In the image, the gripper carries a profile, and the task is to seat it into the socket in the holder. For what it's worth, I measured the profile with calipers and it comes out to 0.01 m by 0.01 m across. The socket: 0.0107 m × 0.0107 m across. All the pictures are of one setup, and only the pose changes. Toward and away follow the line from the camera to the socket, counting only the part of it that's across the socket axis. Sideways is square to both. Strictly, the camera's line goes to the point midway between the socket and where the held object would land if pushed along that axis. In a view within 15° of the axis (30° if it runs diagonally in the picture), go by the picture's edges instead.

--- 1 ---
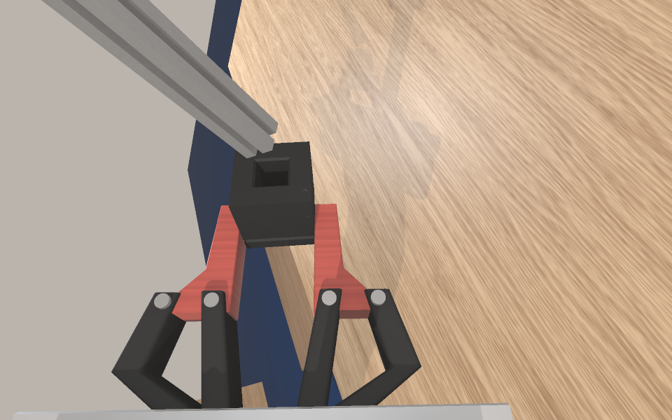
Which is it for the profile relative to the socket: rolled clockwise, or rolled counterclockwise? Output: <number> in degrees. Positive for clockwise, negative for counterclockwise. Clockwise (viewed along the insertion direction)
11

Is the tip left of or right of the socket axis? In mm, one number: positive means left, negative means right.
0.4

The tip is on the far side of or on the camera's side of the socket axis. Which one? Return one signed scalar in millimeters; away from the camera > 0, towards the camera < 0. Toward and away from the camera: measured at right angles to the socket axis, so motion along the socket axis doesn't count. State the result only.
1.6

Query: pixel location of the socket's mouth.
(271, 171)

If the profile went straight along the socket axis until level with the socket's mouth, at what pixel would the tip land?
(269, 168)

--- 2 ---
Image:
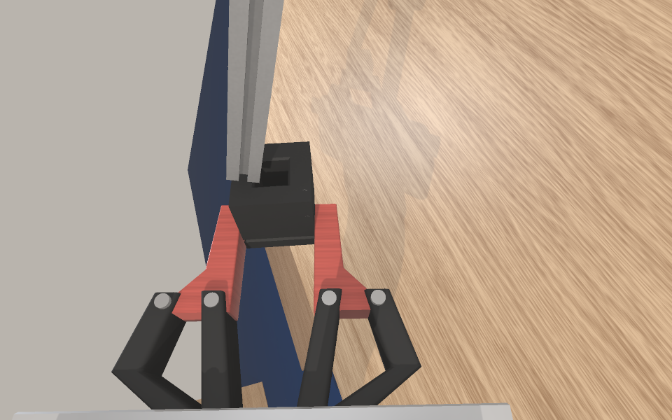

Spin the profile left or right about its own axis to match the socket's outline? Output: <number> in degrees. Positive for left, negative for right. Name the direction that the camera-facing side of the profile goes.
0

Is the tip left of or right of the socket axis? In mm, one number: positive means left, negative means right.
8.1

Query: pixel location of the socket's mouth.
(271, 171)

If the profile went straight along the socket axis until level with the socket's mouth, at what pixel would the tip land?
(245, 174)

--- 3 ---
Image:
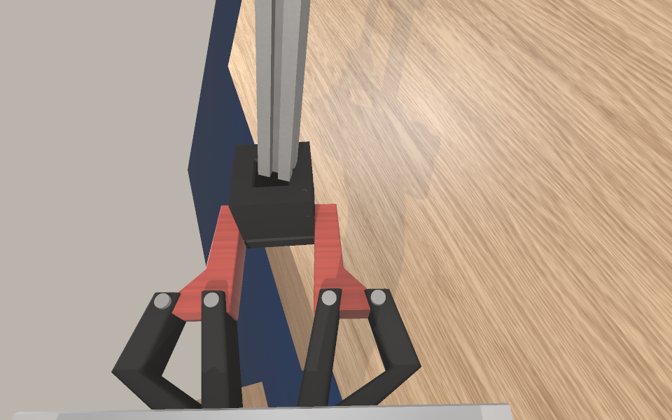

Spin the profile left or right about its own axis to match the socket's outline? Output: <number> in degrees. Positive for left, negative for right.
-14

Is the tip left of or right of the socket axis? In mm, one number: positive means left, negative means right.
-2.4

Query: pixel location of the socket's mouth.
(271, 171)

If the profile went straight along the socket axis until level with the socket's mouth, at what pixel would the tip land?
(279, 171)

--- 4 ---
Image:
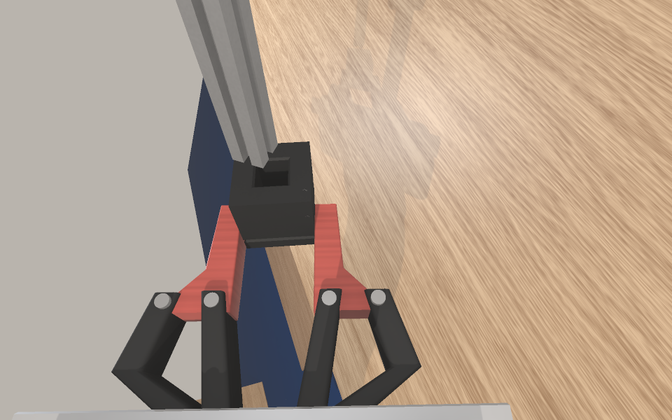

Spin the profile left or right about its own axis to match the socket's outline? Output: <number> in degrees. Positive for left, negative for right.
-24

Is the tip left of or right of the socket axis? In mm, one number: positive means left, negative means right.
3.2

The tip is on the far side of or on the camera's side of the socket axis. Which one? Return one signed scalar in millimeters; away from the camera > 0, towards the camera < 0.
-0.5

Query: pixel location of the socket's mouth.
(271, 171)

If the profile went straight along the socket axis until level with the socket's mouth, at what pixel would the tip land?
(262, 175)

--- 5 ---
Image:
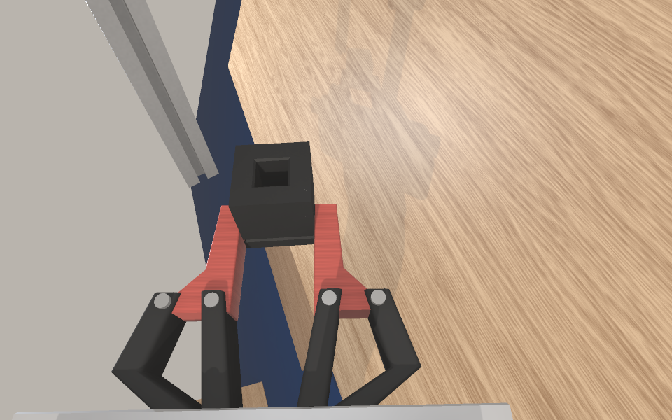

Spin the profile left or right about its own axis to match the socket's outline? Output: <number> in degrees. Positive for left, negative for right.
30

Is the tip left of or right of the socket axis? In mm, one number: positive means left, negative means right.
21.5

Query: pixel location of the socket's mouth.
(271, 171)

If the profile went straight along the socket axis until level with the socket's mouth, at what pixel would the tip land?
(199, 173)
